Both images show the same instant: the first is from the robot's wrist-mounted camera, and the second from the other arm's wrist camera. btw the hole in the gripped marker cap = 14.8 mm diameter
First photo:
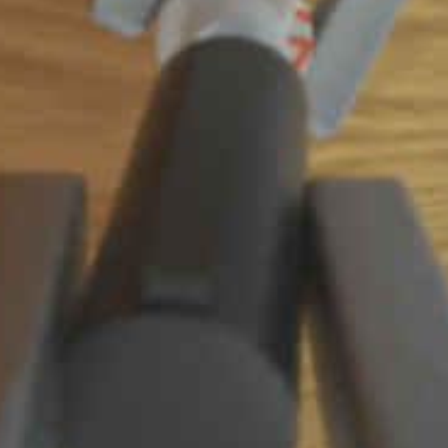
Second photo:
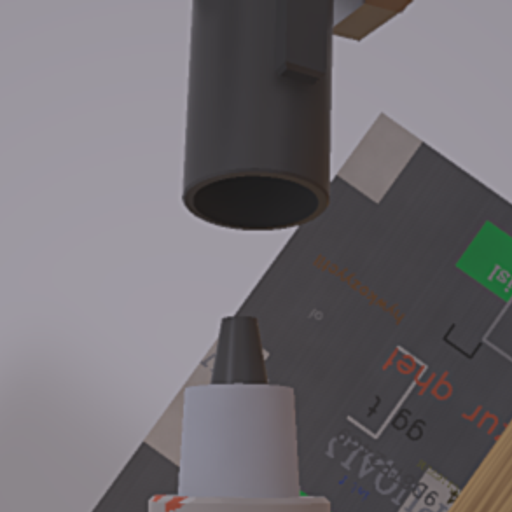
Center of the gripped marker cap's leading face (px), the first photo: x=228, y=109
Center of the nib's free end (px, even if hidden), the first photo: x=238, y=85
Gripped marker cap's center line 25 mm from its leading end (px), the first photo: x=209, y=215
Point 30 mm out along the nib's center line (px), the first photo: x=247, y=172
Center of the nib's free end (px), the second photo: x=239, y=319
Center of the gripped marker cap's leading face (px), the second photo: x=255, y=203
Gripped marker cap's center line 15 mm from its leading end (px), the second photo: x=259, y=86
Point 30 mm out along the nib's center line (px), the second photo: x=240, y=70
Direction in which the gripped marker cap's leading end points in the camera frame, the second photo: [-0.05, 0.98, -0.19]
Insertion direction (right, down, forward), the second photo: [-0.01, 1.00, -0.07]
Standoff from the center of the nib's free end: 14 mm
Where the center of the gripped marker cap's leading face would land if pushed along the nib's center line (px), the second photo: x=255, y=318
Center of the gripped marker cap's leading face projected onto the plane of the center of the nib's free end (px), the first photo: x=226, y=75
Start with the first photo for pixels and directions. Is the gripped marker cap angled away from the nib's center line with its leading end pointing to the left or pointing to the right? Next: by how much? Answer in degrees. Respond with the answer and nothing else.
6° right
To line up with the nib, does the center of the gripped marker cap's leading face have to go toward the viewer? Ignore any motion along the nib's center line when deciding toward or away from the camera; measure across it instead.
No
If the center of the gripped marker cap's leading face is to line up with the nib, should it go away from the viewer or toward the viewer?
Away
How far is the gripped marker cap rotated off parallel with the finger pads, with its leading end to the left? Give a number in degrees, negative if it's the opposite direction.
-5
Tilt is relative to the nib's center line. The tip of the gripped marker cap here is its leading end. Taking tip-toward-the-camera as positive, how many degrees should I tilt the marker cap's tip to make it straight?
-5 degrees
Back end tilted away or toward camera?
away
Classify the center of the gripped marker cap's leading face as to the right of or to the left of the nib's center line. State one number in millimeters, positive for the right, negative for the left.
-1
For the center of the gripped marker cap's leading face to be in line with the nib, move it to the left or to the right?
Right
